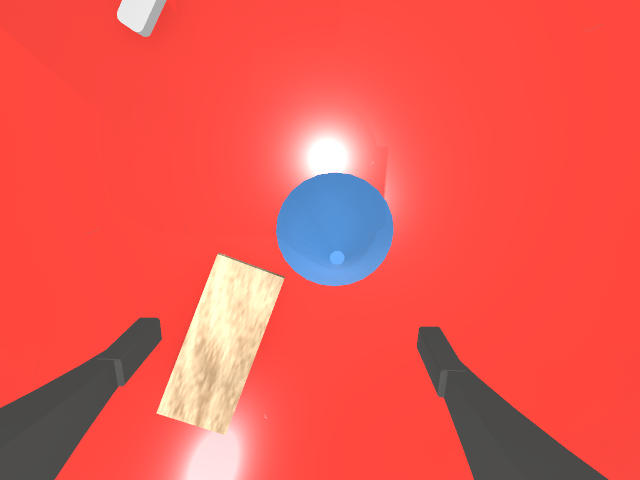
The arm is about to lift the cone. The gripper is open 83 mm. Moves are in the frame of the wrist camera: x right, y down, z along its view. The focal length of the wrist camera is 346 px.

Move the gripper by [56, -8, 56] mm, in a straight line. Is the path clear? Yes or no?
Yes

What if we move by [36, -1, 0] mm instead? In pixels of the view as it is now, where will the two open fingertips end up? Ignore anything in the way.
[273, 326] and [529, 334]

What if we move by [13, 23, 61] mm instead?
[242, 343] and [408, 348]

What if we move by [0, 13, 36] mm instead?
[200, 336] and [393, 342]

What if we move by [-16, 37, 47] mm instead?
[173, 382] and [353, 388]
